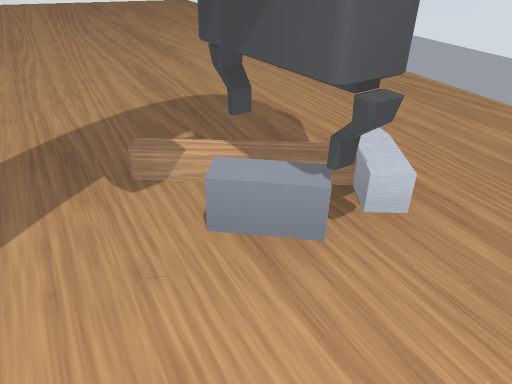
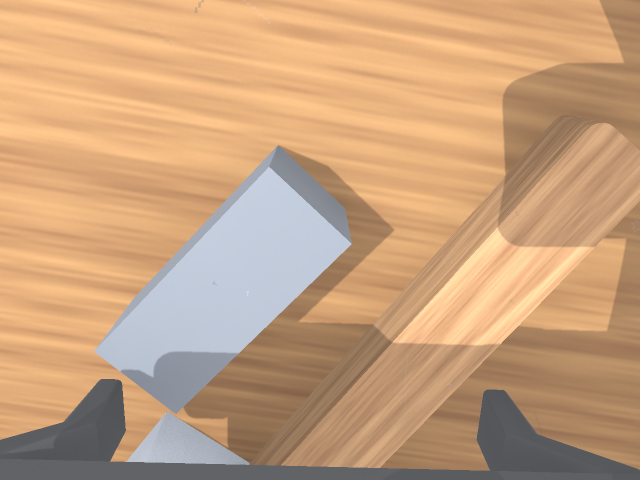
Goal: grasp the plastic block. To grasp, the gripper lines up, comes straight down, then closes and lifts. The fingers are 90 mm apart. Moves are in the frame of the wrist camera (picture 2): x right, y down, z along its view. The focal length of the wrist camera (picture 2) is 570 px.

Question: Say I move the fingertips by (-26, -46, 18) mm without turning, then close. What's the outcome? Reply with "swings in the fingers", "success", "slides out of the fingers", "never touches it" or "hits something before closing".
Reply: success

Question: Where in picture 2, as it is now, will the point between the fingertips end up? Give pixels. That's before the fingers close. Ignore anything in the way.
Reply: (214, 230)

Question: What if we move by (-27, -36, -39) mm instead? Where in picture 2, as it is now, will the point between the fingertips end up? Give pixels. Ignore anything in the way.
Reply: (150, 283)

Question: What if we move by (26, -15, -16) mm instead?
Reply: (414, 366)

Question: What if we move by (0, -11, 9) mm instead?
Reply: (304, 359)

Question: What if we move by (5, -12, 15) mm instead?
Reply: (321, 353)

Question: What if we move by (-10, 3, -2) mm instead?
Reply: (264, 428)
